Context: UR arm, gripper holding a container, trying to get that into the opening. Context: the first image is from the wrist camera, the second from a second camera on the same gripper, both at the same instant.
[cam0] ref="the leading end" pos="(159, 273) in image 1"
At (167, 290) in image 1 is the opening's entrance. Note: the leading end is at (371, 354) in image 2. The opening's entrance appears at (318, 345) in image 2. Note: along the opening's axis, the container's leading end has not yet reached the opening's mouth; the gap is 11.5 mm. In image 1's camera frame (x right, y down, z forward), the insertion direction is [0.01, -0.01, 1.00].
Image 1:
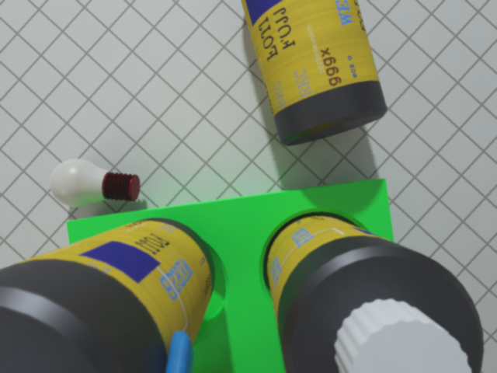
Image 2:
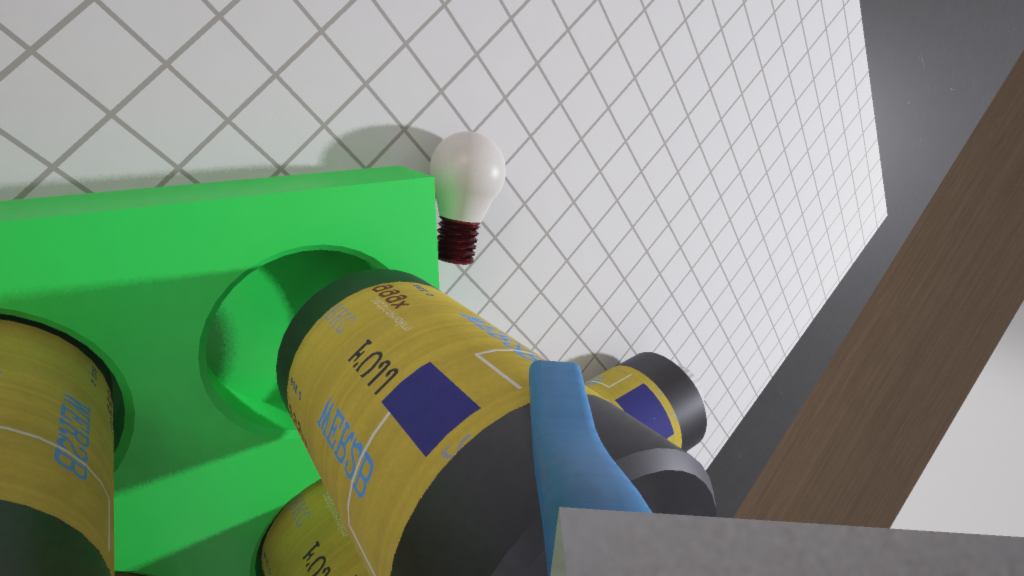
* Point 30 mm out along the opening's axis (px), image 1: (147, 315)
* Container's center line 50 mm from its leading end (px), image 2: (461, 452)
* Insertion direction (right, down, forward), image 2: [-0.57, -0.31, 0.76]
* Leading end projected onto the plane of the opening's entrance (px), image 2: (356, 338)
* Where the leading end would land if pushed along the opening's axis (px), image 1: (166, 266)
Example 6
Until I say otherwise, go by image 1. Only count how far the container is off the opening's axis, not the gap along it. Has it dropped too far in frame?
No
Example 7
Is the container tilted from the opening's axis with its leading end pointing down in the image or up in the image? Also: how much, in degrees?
Up, 1 deg
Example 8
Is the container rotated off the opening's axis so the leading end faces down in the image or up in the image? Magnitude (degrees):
Up, 1 deg
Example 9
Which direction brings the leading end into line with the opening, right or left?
Right
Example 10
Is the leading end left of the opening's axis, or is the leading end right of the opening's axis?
Left
